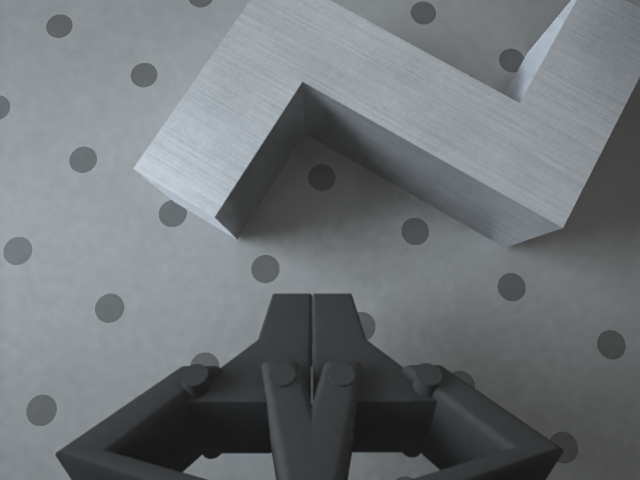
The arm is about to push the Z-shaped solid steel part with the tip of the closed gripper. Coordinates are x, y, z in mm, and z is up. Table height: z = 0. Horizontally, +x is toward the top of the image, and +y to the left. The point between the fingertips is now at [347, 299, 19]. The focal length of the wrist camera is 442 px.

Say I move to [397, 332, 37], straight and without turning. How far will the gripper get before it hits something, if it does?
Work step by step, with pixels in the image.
Path of the gripper's tip: [312, 320] to [154, 77]
Height above the table: 19 mm to 37 mm
After 24 mm, a finger hits the Z-shaped solid steel part at [214, 216].
Answer: About 24 mm

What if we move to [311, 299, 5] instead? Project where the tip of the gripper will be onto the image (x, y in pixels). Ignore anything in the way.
[311, 464]

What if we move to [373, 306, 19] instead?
[283, 209]

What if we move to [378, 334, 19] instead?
[168, 189]
